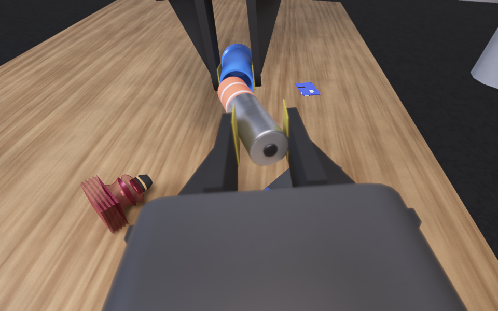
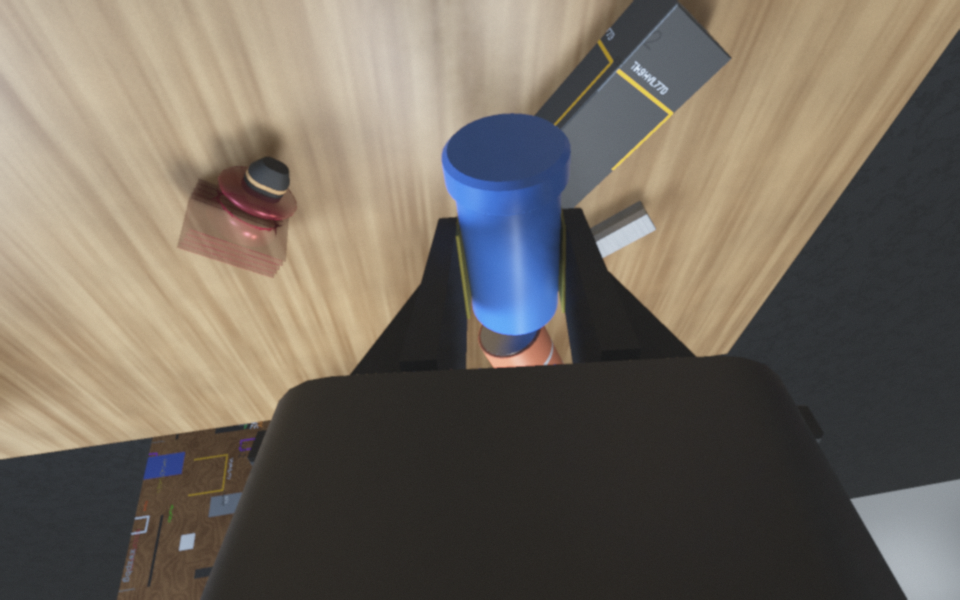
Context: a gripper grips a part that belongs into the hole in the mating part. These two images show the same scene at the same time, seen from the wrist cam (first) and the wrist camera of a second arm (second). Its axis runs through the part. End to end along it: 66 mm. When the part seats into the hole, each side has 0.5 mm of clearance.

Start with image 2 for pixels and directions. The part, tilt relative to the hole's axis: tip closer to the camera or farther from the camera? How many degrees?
1 degree farther
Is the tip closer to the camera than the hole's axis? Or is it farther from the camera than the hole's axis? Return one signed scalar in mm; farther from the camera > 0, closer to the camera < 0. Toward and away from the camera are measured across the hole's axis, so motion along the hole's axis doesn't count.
-1.3
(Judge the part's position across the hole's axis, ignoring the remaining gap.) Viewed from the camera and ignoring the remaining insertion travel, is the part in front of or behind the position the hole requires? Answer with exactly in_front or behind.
in_front
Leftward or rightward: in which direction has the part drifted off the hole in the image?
Leftward
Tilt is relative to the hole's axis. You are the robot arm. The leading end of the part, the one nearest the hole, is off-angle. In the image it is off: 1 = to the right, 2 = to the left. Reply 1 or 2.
2
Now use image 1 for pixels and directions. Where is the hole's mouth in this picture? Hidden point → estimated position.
[236, 85]
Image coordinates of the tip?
[232, 91]
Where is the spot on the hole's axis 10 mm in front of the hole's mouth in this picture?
[236, 92]
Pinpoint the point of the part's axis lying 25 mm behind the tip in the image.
[243, 108]
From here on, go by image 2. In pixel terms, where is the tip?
[508, 329]
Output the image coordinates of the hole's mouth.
[514, 300]
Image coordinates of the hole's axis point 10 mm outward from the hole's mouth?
[516, 324]
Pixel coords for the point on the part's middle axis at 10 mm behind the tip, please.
[520, 349]
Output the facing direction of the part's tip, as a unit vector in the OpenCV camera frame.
[-0.38, -0.61, -0.69]
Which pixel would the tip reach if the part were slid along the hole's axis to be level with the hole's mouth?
[506, 305]
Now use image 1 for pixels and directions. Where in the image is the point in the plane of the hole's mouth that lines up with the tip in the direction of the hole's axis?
[232, 84]
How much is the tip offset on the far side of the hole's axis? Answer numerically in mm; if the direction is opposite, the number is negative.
-0.9
